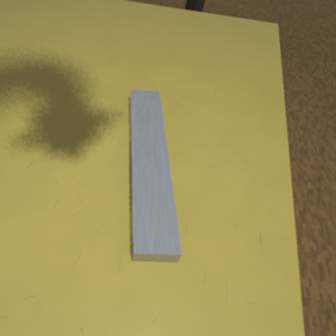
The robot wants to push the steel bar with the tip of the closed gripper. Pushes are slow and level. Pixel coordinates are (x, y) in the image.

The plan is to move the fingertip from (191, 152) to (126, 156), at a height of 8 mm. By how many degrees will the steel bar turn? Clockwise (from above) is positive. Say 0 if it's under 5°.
-25
